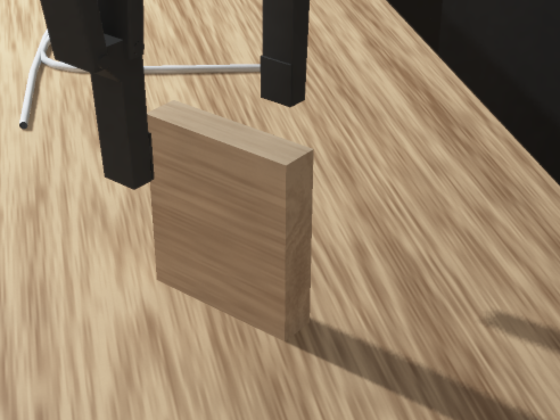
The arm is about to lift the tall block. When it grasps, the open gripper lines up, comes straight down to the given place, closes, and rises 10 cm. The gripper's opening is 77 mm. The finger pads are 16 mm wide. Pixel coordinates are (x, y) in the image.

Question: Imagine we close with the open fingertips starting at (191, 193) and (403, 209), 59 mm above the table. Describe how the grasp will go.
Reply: It slips out as the fingers close.
